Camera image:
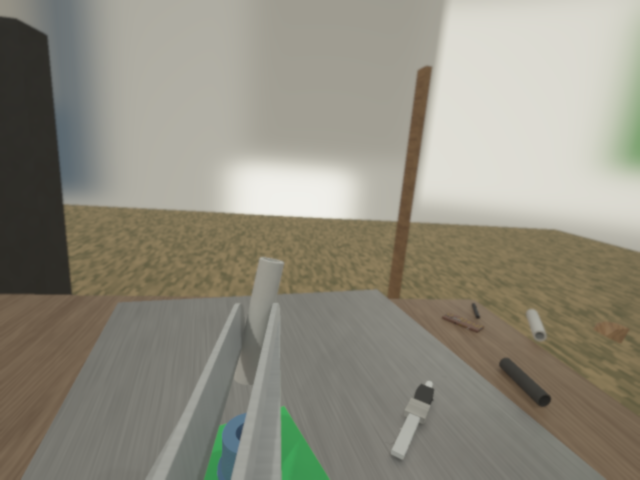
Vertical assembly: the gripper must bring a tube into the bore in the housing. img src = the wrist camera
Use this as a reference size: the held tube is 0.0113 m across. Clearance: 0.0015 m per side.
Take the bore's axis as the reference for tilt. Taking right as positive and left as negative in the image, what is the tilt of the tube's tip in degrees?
-10°

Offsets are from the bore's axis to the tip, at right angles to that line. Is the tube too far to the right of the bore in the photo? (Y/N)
N

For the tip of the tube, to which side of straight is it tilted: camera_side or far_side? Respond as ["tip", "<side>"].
["tip", "camera_side"]

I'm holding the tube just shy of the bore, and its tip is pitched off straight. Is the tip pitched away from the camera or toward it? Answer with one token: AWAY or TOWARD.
TOWARD

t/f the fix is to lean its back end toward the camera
true
